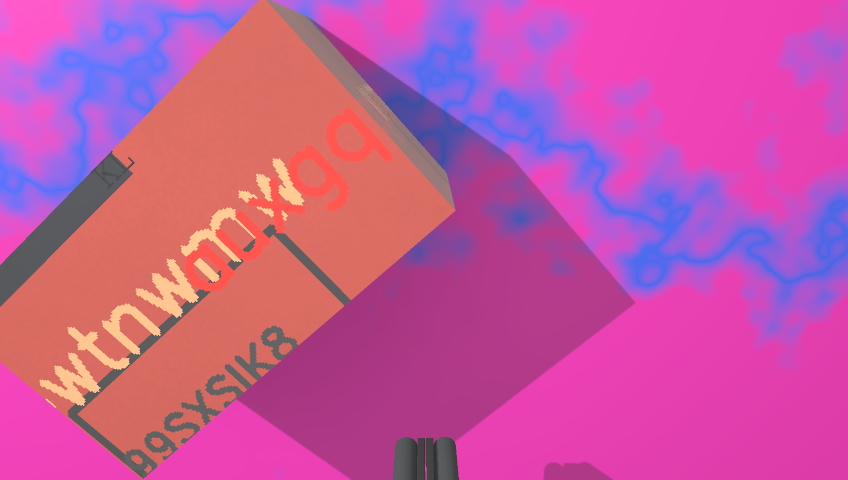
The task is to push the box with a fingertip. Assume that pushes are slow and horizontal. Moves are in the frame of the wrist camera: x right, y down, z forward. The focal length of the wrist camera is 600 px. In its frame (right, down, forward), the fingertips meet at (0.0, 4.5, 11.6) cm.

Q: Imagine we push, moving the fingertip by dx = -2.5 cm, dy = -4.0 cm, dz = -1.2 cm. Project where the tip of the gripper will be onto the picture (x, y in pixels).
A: (284, 267)

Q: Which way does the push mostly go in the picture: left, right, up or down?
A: up

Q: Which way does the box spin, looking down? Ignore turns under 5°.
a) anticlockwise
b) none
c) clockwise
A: a
